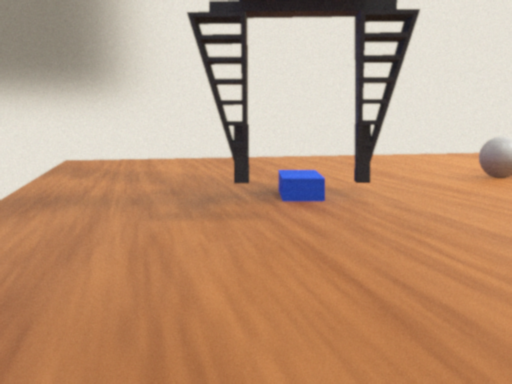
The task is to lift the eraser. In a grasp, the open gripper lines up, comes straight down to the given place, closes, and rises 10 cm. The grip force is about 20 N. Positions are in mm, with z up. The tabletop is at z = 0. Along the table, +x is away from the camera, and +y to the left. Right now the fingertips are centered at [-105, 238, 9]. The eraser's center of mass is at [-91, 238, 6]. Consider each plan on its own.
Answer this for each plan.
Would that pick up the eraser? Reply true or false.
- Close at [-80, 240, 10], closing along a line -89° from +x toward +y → true
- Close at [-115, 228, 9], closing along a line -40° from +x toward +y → false
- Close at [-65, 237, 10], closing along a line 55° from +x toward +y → false
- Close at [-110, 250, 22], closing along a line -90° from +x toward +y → false
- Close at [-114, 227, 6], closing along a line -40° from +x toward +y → false
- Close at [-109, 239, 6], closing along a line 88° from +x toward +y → true
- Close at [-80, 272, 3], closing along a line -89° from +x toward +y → false
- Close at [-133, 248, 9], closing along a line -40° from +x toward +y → false
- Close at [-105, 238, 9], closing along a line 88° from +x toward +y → true
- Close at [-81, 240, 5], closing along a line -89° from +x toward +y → true
